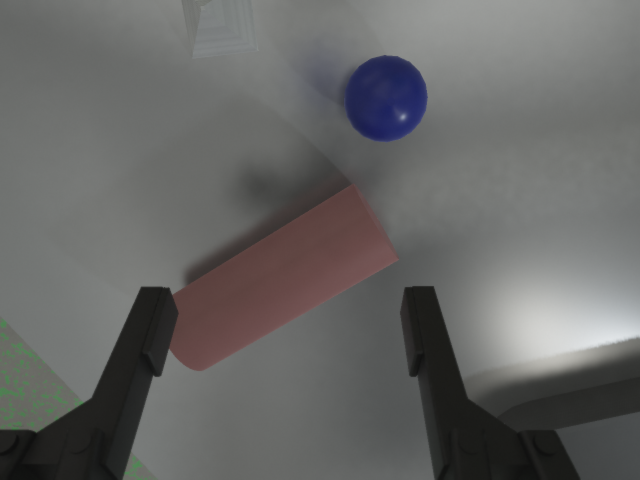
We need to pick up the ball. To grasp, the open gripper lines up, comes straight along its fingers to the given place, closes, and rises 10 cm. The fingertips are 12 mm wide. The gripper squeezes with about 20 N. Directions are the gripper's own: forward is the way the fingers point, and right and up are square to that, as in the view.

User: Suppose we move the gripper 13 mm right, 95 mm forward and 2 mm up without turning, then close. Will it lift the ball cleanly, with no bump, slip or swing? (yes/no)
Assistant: no
